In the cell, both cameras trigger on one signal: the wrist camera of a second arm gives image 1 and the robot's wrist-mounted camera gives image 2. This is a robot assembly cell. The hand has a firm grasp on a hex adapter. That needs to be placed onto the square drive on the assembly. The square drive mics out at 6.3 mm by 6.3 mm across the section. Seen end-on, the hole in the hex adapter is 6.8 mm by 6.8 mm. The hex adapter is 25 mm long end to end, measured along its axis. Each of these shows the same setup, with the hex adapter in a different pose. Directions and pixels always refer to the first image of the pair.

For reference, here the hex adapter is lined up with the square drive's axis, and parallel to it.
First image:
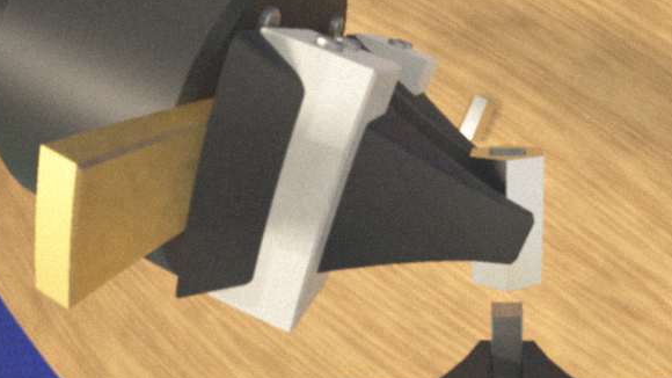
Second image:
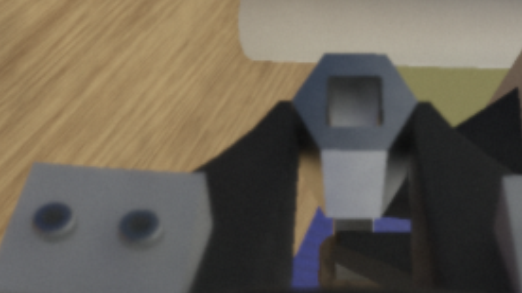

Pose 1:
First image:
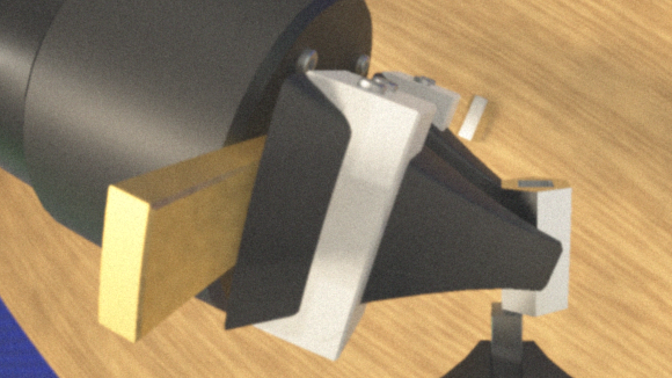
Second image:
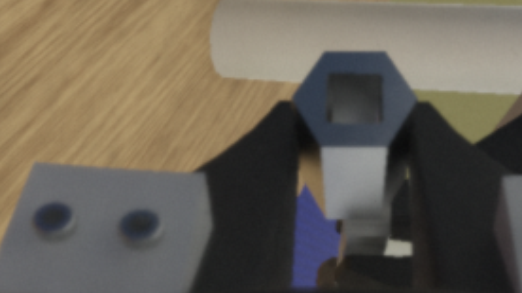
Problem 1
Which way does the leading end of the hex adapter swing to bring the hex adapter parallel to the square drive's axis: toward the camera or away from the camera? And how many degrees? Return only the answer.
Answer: 2.9° away

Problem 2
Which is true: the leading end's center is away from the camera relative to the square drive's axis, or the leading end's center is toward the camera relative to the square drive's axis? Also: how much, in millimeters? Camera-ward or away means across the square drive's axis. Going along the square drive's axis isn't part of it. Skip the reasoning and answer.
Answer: 2 mm away

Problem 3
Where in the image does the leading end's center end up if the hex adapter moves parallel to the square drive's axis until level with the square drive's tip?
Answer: (533, 304)

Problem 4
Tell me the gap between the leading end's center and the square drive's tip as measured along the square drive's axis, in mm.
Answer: 1
